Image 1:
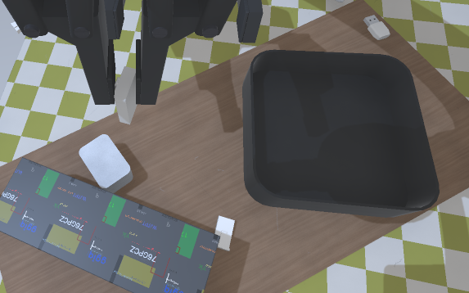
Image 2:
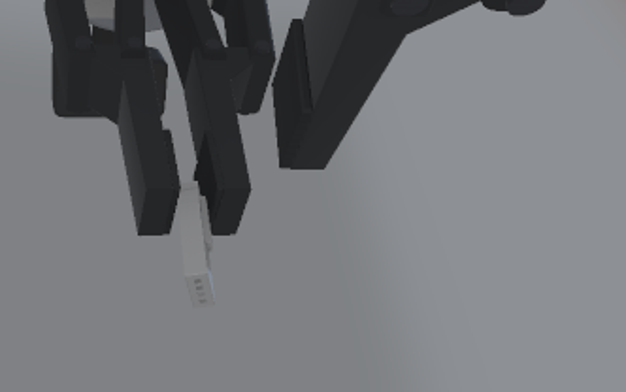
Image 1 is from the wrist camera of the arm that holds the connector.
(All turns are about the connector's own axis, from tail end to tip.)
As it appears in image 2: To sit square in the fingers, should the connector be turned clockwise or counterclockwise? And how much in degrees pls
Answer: clockwise, 18 degrees
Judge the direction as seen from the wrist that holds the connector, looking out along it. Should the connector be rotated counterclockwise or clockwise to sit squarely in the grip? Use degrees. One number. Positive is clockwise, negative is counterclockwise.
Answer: -18
